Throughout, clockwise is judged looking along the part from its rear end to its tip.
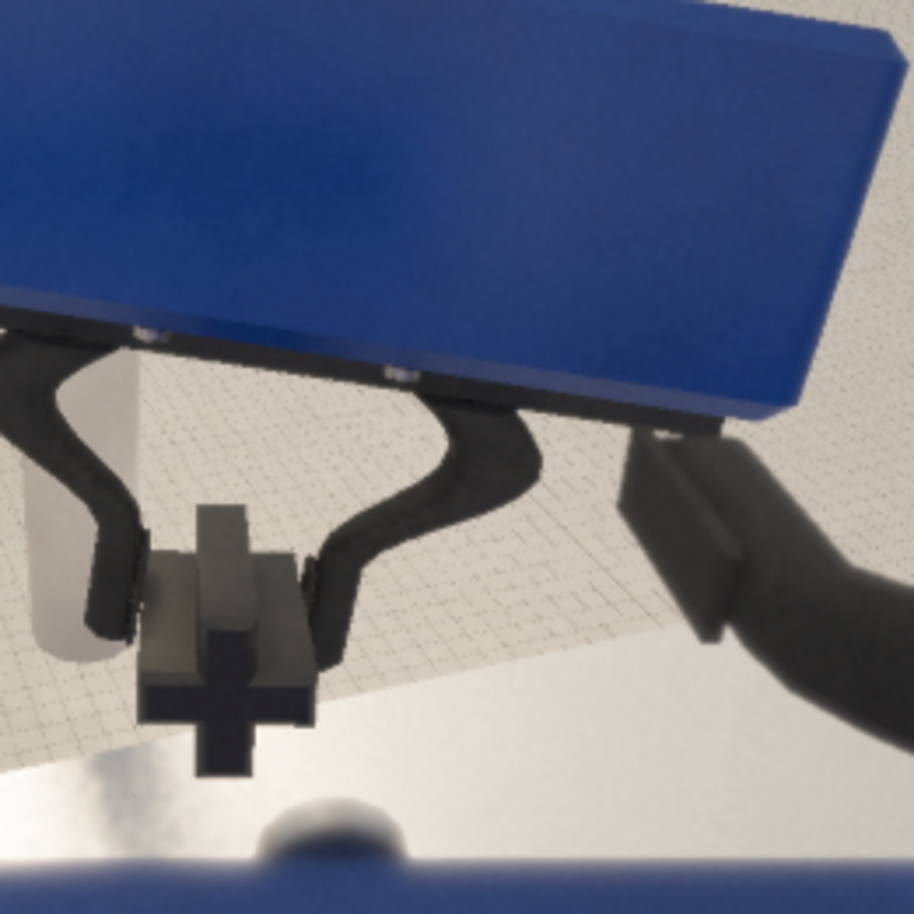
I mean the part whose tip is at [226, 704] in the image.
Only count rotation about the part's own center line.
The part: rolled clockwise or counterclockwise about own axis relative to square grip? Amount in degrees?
Clockwise, 9 degrees
